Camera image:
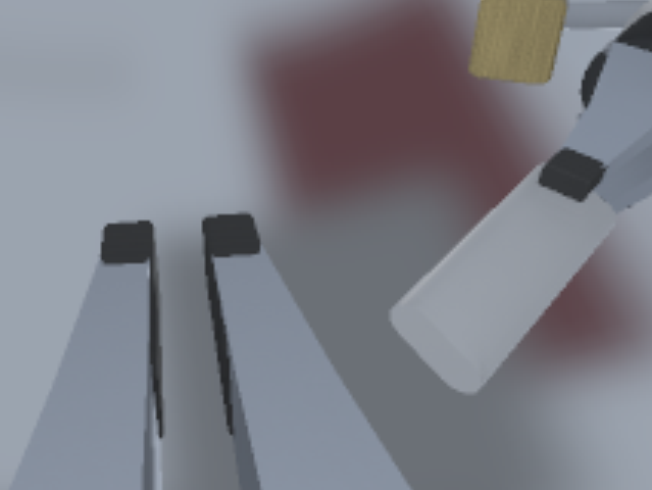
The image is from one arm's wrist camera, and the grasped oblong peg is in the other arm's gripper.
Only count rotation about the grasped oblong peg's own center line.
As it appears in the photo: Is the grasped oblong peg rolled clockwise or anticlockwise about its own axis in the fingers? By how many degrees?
clockwise, 25°

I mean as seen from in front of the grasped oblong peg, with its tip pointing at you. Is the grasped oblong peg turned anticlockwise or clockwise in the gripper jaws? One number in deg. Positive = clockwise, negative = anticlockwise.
25

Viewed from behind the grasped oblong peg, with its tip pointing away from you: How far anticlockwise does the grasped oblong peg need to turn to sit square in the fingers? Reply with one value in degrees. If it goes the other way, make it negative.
-25
